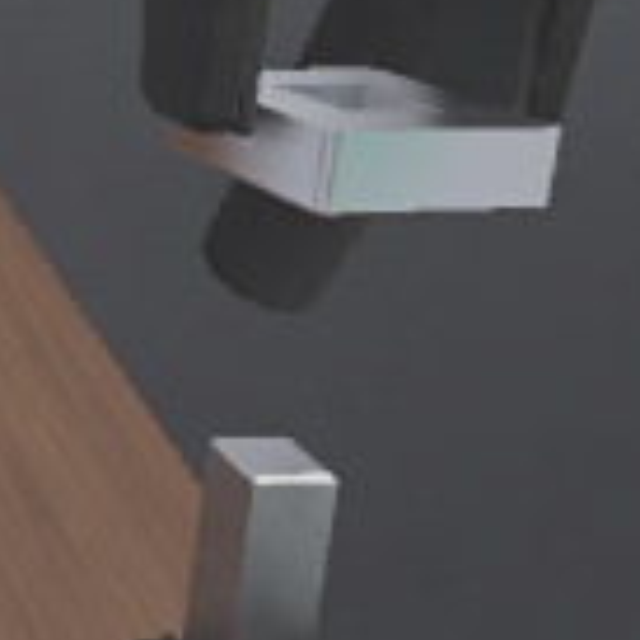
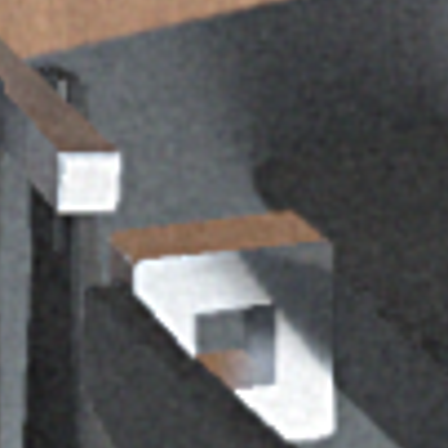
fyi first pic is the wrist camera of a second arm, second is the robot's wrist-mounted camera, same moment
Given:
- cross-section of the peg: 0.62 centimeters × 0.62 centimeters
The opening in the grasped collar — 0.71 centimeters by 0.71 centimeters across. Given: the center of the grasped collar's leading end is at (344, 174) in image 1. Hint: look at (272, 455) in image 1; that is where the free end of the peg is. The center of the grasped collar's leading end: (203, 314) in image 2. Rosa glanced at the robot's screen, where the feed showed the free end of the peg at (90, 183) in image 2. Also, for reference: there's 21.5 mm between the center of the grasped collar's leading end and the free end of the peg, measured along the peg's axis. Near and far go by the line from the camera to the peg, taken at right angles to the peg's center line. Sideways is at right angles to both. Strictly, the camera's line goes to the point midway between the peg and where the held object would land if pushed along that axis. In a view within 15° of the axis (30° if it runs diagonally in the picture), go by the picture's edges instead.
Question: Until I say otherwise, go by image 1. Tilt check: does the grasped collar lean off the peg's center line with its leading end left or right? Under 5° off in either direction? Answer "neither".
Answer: neither
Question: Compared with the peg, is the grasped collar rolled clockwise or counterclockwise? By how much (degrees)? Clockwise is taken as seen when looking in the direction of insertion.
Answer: 6° counterclockwise
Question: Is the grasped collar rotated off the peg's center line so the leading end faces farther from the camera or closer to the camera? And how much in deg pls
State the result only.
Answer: 0°
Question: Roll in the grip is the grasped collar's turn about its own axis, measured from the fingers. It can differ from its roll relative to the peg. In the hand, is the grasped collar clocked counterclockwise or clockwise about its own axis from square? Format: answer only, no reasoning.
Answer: Counterclockwise
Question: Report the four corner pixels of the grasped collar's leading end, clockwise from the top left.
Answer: (162, 143), (364, 139), (552, 210), (318, 218)
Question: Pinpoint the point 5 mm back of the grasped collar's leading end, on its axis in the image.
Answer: (355, 102)
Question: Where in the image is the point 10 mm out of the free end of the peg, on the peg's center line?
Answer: (291, 324)
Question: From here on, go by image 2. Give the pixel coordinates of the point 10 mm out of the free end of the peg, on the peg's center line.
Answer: (133, 230)
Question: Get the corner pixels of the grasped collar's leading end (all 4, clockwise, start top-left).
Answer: (106, 230), (295, 208), (296, 395), (110, 419)
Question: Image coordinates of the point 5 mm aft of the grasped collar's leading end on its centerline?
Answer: (233, 346)
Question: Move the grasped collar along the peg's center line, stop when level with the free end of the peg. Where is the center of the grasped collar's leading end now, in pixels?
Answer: (98, 201)
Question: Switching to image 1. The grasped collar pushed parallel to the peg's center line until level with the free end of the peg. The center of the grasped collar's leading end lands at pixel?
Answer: (300, 468)
